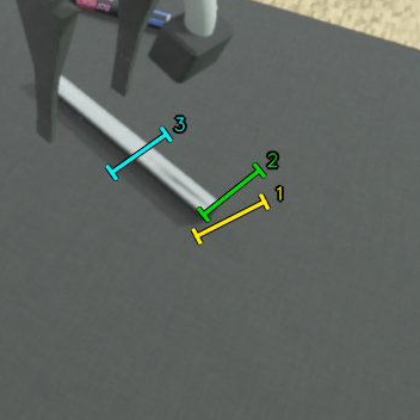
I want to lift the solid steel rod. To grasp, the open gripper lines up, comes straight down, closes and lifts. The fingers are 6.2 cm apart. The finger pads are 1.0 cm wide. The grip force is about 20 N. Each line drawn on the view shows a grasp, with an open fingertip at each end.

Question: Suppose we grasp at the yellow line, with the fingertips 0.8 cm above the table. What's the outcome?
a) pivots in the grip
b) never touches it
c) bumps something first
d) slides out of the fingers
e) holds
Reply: b
